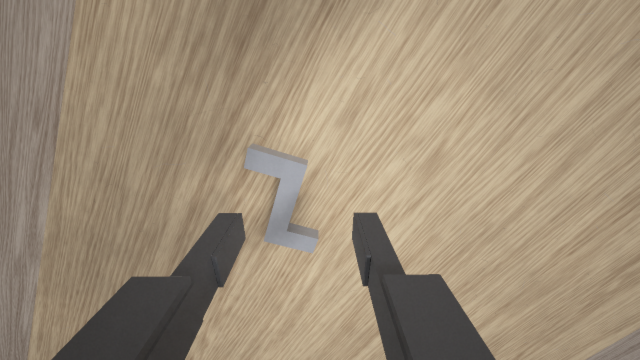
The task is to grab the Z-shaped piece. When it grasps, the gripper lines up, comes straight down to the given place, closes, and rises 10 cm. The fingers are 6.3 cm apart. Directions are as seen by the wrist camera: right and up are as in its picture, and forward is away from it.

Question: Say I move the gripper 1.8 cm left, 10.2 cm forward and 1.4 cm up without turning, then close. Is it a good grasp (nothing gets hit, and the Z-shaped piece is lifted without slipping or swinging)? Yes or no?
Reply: Yes
